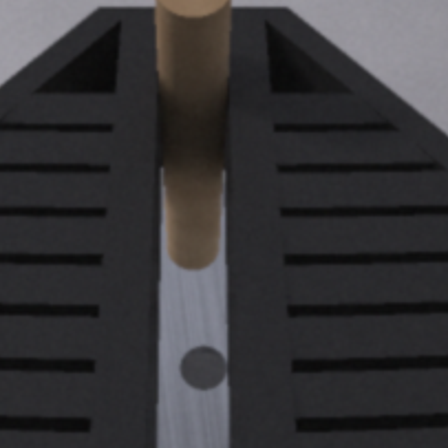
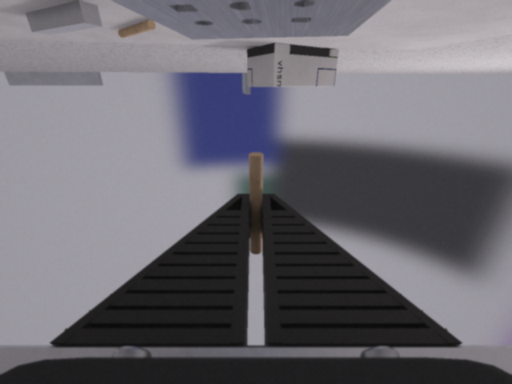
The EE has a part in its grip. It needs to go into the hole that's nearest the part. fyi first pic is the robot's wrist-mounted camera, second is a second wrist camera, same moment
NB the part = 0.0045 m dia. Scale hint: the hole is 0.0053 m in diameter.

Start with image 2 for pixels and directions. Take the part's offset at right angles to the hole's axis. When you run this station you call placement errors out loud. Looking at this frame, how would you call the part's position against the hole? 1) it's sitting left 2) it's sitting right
2
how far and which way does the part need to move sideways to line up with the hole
1 mm left
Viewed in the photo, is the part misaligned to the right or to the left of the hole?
Right
